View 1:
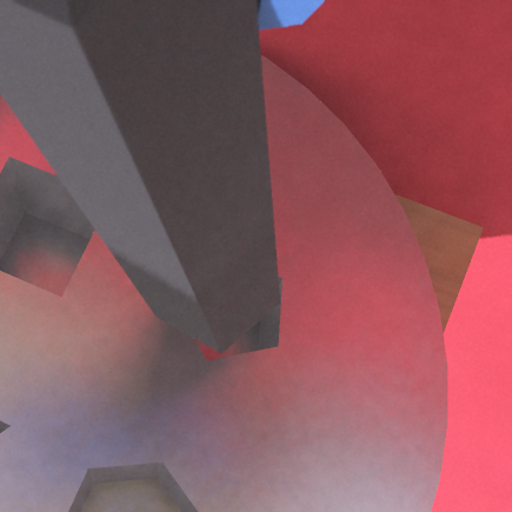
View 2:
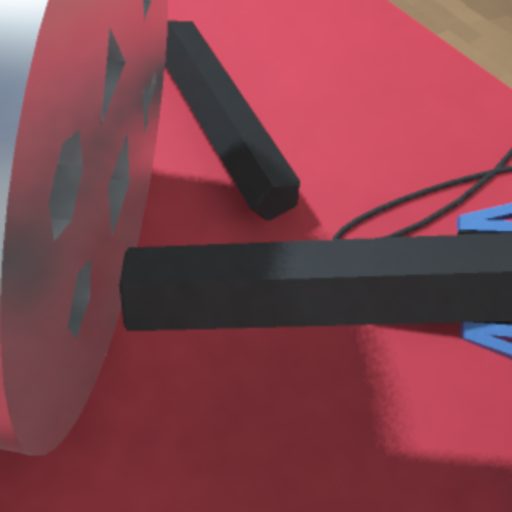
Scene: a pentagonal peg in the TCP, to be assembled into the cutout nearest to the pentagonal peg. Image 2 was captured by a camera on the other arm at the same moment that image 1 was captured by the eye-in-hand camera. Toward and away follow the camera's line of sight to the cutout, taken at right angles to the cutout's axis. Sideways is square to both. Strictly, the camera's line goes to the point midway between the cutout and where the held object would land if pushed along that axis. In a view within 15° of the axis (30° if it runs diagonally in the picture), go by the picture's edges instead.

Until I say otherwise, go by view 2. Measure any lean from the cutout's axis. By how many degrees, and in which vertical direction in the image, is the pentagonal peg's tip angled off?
11.0° down
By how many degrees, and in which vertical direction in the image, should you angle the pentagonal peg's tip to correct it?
11.0° up
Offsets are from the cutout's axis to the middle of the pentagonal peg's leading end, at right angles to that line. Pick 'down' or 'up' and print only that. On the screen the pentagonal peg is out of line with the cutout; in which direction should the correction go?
down
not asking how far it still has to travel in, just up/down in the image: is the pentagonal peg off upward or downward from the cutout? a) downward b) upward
b
